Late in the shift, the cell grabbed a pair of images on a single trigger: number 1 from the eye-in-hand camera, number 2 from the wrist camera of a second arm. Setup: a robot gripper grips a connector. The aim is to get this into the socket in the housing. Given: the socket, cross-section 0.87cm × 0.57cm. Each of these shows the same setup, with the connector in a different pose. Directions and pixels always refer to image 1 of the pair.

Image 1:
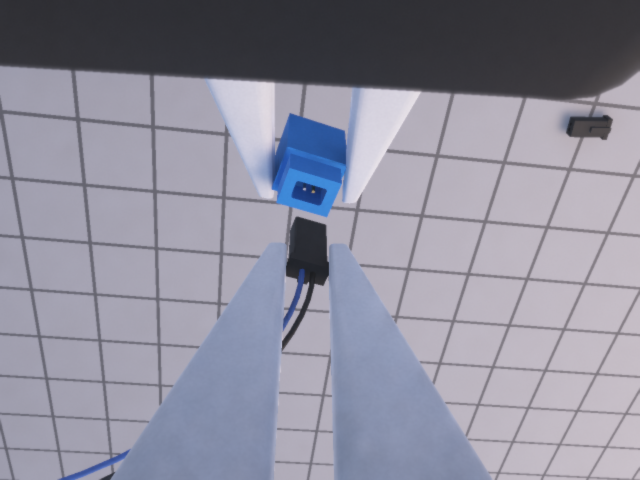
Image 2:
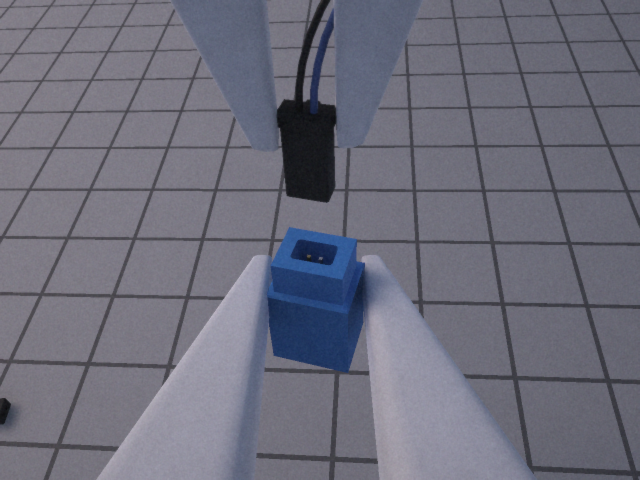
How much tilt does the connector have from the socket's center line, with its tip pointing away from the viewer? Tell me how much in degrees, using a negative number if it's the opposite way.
0
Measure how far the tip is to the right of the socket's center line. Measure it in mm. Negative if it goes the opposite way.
0.0
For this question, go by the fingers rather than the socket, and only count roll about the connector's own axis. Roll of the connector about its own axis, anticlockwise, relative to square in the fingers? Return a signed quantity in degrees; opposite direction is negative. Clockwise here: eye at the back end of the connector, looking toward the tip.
-18

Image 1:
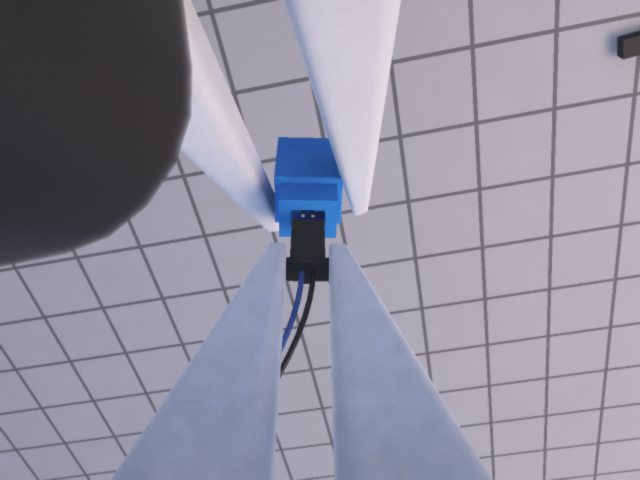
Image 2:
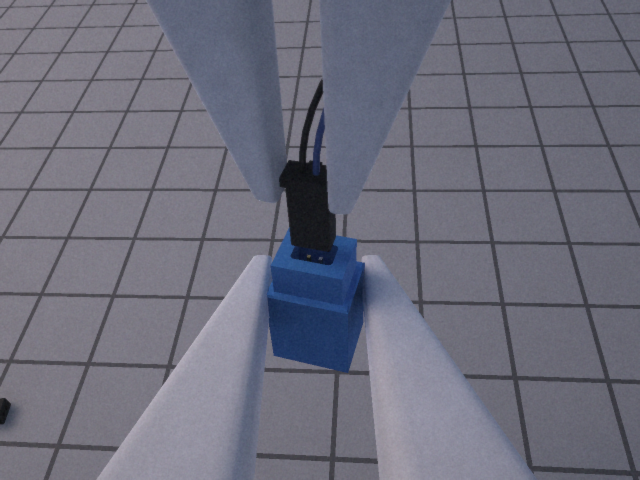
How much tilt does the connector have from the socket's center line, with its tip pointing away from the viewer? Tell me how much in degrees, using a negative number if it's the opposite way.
0
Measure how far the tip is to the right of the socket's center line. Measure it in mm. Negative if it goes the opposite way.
0.0
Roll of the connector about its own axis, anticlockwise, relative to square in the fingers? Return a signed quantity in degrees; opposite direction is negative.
0

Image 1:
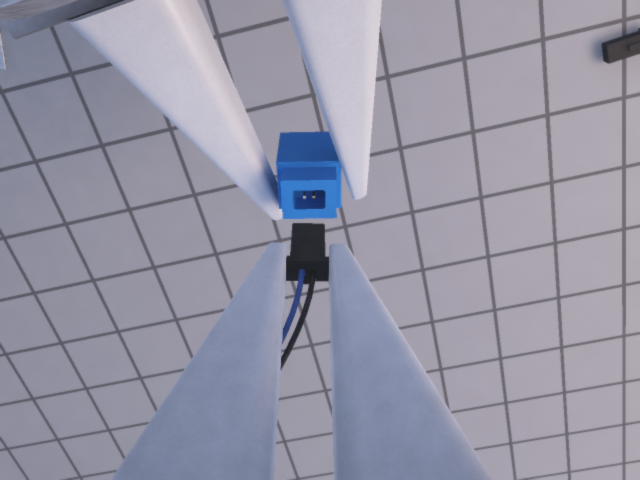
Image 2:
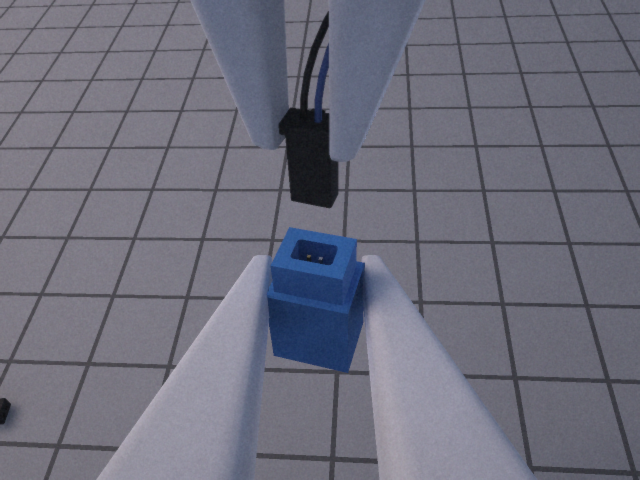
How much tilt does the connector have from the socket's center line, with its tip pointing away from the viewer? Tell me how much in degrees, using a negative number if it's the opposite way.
0
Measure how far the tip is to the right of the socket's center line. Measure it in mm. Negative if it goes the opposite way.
0.0
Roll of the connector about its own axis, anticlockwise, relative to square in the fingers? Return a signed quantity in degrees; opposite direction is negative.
0
